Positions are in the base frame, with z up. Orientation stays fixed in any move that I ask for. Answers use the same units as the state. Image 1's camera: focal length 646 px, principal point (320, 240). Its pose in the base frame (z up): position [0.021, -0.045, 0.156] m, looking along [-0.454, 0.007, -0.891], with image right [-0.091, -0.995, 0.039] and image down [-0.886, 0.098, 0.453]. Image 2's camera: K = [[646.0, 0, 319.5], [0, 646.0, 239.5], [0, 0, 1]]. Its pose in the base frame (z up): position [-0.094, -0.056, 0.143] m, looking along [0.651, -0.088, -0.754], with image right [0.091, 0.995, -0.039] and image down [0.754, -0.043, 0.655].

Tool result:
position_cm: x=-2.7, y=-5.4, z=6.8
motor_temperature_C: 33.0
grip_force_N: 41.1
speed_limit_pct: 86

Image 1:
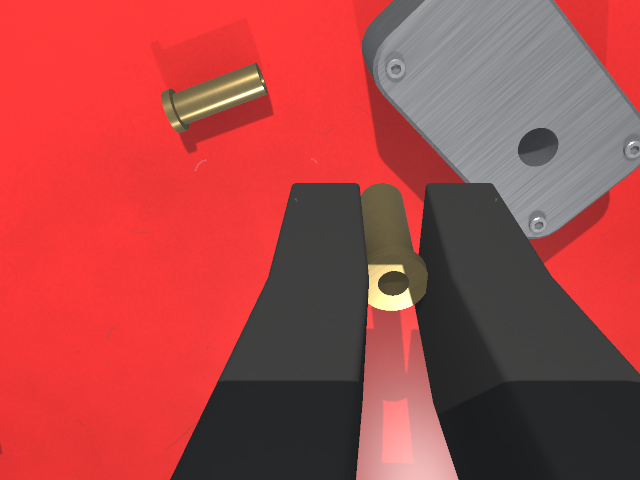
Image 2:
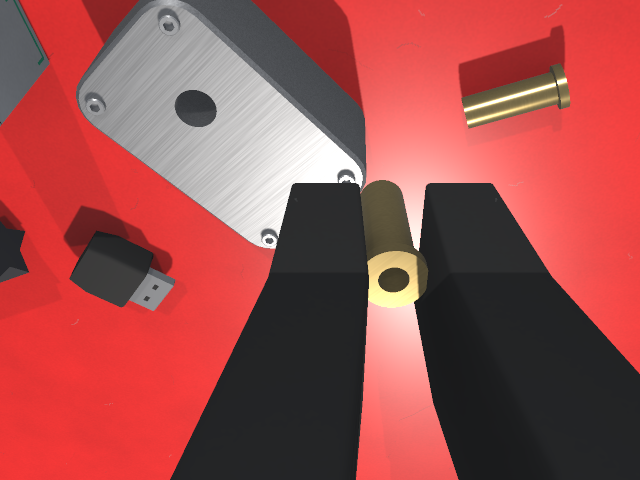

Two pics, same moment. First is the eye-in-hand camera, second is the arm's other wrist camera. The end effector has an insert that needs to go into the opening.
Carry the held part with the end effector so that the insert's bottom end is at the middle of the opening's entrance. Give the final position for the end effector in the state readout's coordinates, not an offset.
x=-3.1, y=-9.1, z=3.9
